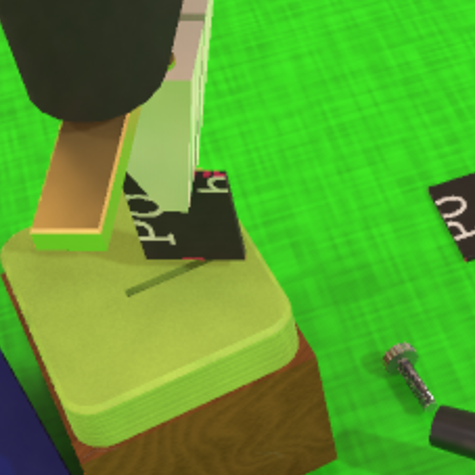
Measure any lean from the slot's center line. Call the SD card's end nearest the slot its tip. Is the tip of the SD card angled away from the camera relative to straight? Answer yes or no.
yes

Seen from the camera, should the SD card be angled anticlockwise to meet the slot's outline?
Yes

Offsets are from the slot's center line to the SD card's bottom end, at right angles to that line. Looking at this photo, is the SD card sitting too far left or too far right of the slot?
It's sitting too far right.

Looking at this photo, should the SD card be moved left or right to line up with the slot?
It should be moved left.
